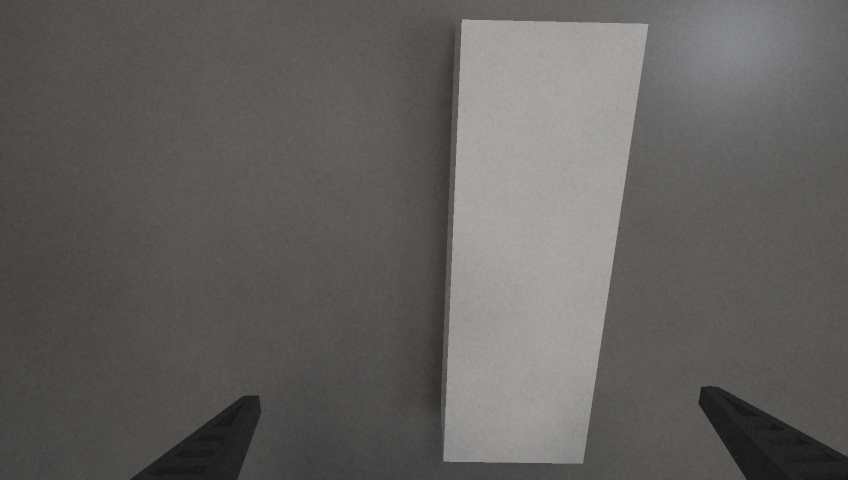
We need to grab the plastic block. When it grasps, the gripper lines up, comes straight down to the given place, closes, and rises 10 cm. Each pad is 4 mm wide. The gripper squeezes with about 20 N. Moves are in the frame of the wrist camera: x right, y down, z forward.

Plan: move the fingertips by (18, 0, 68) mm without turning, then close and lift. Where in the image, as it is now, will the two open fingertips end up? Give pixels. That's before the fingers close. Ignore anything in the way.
(378, 340) and (652, 335)

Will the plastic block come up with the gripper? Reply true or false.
true

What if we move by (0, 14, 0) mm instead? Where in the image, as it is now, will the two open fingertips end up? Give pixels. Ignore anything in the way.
(260, 475) and (699, 467)

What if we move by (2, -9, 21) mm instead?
(293, 342) and (664, 334)
